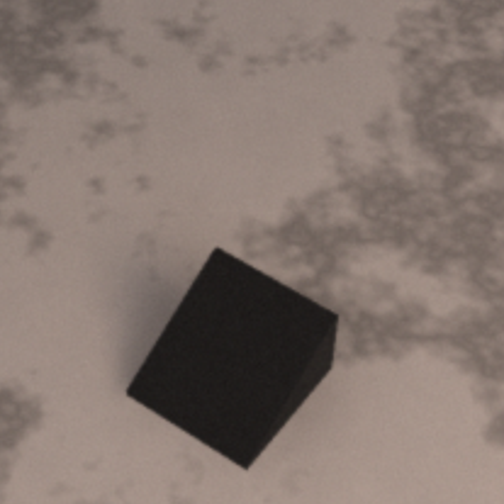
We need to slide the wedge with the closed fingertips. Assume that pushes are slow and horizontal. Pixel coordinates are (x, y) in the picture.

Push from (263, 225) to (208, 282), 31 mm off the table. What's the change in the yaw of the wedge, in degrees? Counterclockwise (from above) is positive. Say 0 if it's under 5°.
25
